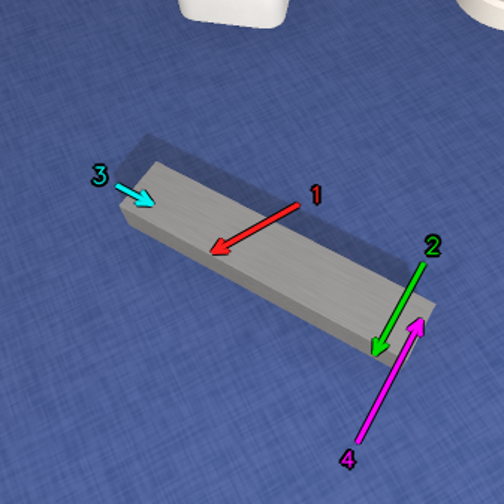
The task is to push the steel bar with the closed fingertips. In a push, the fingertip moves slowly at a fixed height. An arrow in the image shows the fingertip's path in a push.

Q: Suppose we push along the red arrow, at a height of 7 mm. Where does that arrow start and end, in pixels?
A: From (297, 205) to (213, 251)

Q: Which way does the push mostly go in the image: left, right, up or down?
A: left

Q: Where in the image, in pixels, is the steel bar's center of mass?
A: (272, 261)

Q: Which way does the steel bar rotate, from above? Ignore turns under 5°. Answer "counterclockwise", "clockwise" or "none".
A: counterclockwise
